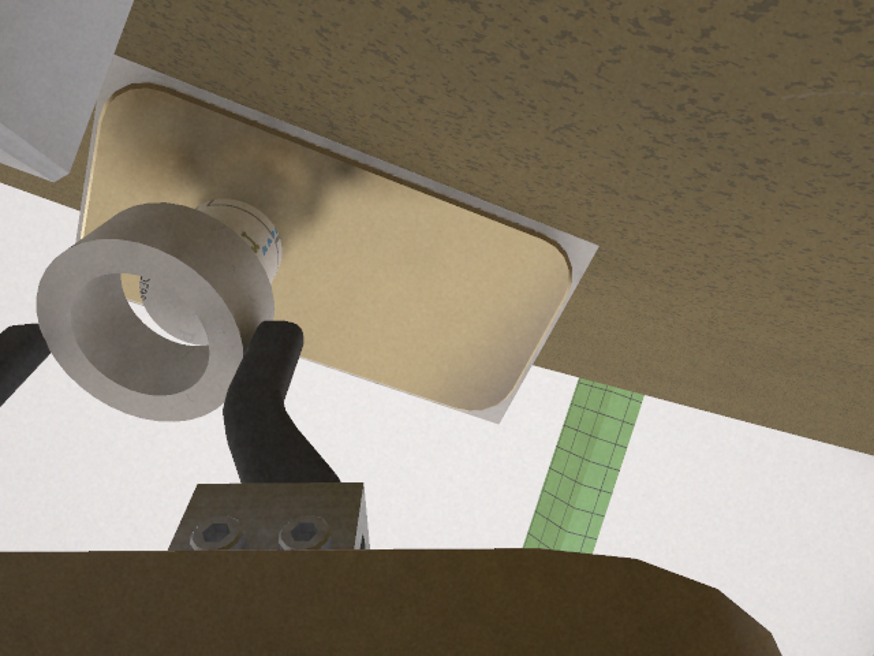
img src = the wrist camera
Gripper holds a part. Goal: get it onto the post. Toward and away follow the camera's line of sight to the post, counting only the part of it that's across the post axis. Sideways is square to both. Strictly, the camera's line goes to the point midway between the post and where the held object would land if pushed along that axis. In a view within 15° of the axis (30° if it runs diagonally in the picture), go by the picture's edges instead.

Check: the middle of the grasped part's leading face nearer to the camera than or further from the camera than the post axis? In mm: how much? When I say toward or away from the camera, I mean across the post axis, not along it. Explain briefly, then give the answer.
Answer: Leading end at (182, 292), post at (198, 296)
Gap along the axis ≈ 6.4 mm
Pushed straight on, it lands at (194, 275)
Its miss has a component of 16.0 px nearer to the camera
Scale that way ≈ 4.84 px/mm
Offset = 16.0 / 4.84 = 3.3 mm
Answer: 3.3 mm nearer
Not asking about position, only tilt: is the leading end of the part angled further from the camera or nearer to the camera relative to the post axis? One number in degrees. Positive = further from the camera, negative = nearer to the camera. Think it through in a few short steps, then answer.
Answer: Leading end at (182, 292)
10 mm back along its center line: (154, 321)
If it were straight, that would be at (161, 321)
The difference has a component of 4.2 px further from the camera
At about 5.34 px/mm, that's 4.2 / 5.34 = 0.8 mm
Its tail end leans asin(0.8 / 10) = 5° that way, so its leading end points nearer to the camera
Answer: -5
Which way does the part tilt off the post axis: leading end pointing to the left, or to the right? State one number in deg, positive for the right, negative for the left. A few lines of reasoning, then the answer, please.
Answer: Leading end at (182, 292)
10 mm back along its center line: (154, 321)
If it were straight, that would be at (161, 321)
The difference has a component of 5.2 px to the left
At about 6.86 px/mm, that's 5.2 / 6.86 = 0.8 mm
Its tail end leans asin(0.8 / 10) = 5° that way, so its leading end points to the right
Answer: 5
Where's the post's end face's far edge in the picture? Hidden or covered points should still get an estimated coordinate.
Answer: (170, 335)
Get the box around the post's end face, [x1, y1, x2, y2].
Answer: [139, 242, 255, 345]
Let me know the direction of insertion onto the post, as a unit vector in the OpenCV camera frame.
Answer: [0.01, -0.50, 0.87]
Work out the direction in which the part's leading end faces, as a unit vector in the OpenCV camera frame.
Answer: [0.12, -0.51, 0.85]
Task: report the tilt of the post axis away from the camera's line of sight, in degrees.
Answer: 33
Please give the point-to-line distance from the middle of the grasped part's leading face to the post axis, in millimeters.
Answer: 4.1
